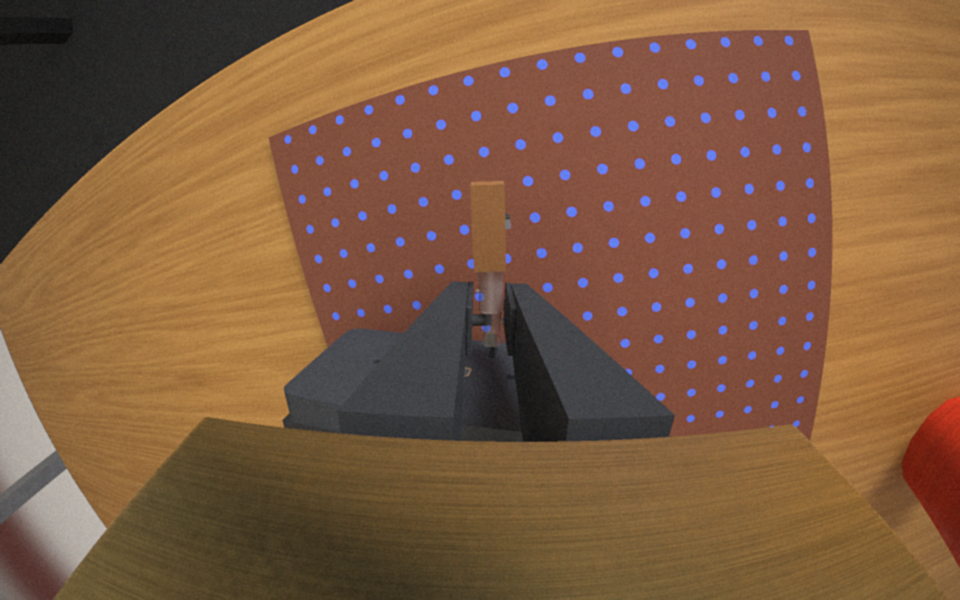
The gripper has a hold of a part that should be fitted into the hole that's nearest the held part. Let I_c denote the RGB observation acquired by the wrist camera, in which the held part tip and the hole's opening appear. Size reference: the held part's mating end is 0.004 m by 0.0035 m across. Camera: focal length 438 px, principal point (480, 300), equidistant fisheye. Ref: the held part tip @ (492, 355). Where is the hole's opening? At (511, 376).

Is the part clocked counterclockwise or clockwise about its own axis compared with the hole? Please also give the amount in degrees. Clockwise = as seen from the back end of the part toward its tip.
Hard to tell from this view: somewhere between 5.0° clockwise and 43.0° counterclockwise. I'd look again from closer, or from another side.
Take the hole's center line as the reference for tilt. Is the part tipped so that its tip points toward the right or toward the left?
Its tip points toward the right.
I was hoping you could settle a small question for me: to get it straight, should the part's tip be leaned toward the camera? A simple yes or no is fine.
Yes
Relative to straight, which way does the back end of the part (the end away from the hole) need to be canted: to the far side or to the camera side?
Far side
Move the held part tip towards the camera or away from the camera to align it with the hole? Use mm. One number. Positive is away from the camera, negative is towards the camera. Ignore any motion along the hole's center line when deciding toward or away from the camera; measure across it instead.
-5
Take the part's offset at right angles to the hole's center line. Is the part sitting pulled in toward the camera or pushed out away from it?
Pushed out away from the camera, 5 mm.
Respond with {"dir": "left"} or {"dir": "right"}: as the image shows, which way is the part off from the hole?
{"dir": "left"}
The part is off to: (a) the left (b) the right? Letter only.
a
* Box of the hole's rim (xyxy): [506, 374, 516, 379]
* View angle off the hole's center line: 59.6°
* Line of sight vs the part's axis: 59.5°
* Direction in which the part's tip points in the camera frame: [0.04, 0.92, 0.39]
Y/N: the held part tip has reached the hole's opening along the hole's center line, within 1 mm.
No
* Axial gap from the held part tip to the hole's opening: 7 mm
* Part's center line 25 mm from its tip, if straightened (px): (493, 299)
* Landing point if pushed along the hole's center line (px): (492, 370)
